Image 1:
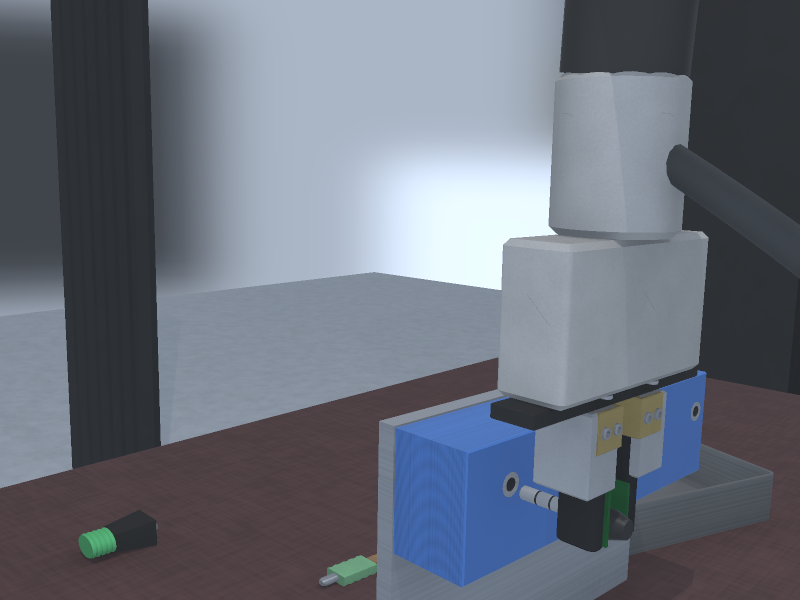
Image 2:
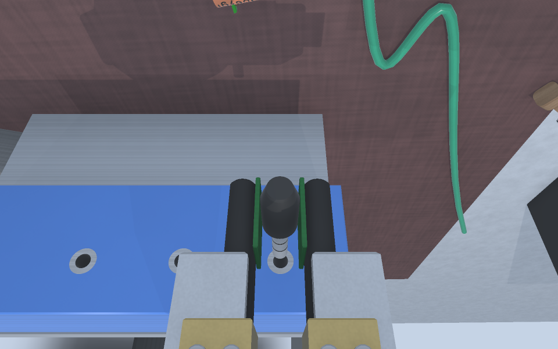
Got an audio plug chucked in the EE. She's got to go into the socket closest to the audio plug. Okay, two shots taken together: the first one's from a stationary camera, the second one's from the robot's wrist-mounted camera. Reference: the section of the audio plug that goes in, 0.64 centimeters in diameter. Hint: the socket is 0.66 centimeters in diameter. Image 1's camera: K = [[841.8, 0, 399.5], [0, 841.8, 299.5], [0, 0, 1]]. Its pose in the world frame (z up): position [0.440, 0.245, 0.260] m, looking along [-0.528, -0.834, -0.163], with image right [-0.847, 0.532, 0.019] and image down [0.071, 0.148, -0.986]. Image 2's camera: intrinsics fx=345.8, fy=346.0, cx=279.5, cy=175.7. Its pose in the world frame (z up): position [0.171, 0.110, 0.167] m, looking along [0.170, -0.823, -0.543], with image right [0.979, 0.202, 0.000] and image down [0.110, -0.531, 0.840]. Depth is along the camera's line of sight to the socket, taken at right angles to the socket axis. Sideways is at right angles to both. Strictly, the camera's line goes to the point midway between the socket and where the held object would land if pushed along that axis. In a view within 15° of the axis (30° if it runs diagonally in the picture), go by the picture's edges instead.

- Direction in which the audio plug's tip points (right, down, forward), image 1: [-0.69, -0.13, 0.71]
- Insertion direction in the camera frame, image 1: [-0.69, -0.13, 0.71]
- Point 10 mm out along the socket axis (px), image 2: x=280, y=252
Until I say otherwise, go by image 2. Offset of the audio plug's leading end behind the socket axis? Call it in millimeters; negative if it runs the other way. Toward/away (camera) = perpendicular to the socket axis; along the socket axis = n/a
+1.5
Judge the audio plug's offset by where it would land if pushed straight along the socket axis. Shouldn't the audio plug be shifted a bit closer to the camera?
Yes
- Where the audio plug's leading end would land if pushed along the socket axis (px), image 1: x=510, y=487
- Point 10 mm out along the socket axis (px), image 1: x=528, y=490
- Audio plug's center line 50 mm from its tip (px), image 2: x=279, y=194
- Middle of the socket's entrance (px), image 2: x=280, y=260
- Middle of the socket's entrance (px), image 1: x=510, y=484
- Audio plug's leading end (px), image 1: x=522, y=491
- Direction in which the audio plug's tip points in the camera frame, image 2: [0.00, 0.54, 0.84]
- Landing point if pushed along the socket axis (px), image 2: x=279, y=257
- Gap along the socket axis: 6.5 mm
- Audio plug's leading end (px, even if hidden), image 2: x=279, y=252
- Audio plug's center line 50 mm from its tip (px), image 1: x=619, y=527
